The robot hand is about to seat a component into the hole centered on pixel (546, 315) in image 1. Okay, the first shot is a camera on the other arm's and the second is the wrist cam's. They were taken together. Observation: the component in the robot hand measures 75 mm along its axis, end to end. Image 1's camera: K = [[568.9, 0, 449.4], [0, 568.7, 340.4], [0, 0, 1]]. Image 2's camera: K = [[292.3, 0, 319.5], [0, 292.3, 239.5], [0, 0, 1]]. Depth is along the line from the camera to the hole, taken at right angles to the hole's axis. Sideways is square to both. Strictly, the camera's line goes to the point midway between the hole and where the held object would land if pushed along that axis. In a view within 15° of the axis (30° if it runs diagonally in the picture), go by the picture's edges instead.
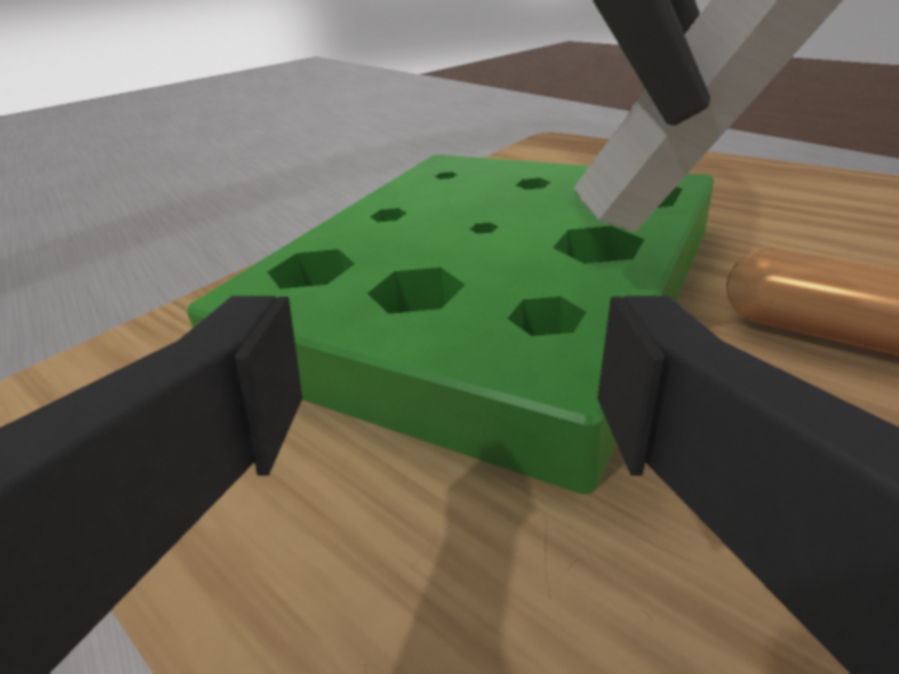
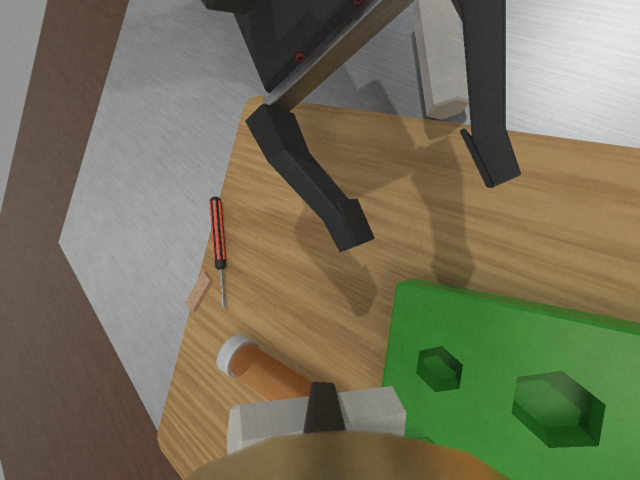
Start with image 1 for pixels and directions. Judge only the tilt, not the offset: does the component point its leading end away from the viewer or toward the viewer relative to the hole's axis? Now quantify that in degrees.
away, 12.2°

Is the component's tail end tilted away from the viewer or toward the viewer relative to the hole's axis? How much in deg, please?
toward, 12.2°

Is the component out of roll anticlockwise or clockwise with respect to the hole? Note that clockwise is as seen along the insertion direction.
anticlockwise

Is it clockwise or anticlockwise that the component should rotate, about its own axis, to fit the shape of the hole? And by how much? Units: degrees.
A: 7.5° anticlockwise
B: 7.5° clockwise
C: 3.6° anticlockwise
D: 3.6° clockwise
D

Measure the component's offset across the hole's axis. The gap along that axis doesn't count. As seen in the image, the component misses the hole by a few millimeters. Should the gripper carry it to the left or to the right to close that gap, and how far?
To the left, 18 mm

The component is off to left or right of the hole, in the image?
Right

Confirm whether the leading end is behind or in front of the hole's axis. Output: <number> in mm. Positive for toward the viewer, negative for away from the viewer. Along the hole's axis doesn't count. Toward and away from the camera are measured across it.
-10

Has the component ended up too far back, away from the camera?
Yes

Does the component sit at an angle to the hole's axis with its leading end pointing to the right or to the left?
left

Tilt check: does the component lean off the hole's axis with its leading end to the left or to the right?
left

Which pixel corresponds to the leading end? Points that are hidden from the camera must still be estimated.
[607, 203]

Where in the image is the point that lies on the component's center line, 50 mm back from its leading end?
[729, 52]

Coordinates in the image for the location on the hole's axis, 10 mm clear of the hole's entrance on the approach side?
[546, 289]

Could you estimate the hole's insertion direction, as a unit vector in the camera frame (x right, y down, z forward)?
[0.09, 0.82, 0.57]

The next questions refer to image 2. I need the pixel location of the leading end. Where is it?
[390, 412]

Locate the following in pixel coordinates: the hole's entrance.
[438, 369]

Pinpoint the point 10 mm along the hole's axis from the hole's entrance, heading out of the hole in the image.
[435, 375]

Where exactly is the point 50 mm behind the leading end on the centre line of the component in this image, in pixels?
[294, 429]

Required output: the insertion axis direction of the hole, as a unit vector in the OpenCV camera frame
[0.53, 0.03, 0.85]

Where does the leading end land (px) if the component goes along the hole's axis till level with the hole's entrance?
[410, 384]

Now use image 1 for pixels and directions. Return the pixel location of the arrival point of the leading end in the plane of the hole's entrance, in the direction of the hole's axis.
[600, 301]
